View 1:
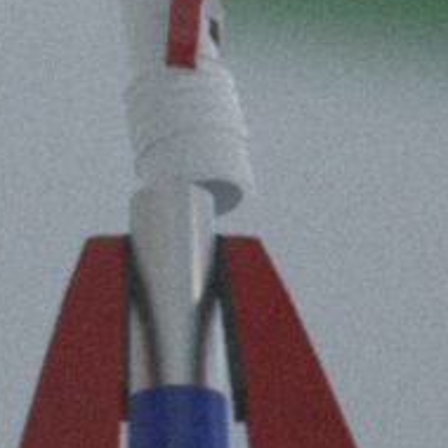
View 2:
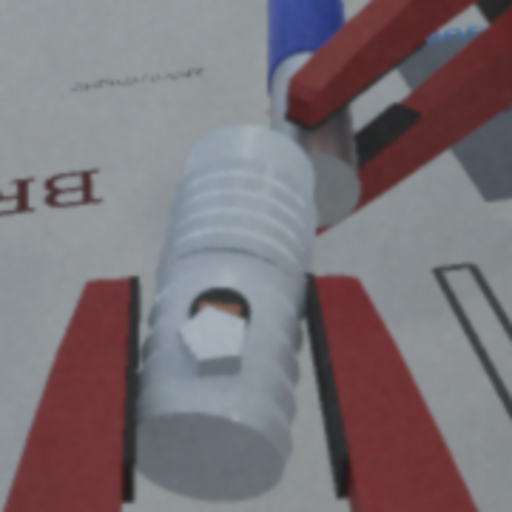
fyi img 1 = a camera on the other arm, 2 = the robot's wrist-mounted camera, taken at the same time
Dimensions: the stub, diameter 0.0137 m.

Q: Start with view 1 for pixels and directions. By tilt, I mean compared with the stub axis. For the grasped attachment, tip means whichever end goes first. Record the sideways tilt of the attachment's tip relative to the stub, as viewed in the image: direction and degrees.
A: Right, 8.5°
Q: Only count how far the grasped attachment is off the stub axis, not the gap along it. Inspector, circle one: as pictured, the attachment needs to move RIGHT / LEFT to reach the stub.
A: Left
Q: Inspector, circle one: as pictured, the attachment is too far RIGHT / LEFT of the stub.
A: Right
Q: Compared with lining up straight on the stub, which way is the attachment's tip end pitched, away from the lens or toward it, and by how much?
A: Toward the lens, 5.2°
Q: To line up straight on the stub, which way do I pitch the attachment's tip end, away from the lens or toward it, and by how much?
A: Away from the lens, 5.2°
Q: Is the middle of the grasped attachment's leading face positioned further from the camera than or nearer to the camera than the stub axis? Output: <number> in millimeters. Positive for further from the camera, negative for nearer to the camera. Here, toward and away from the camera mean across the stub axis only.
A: +10.3
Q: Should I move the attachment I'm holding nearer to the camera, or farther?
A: I should move it nearer.
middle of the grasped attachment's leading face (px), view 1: [201, 201]
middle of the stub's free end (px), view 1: [171, 199]
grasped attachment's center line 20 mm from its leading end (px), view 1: [181, 104]
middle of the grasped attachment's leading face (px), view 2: [250, 172]
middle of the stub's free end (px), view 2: [315, 190]
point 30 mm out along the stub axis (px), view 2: [322, 326]
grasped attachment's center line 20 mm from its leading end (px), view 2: [234, 274]
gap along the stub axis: 3.8 mm
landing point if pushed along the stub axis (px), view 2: [251, 158]
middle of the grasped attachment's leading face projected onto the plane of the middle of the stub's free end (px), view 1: [202, 222]
